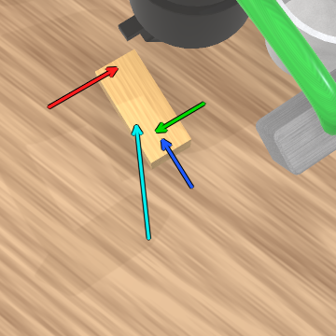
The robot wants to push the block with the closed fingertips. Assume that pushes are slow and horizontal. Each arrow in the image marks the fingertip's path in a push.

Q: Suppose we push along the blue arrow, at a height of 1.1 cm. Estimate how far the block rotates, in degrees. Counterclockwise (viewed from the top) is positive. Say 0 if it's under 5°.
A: 0
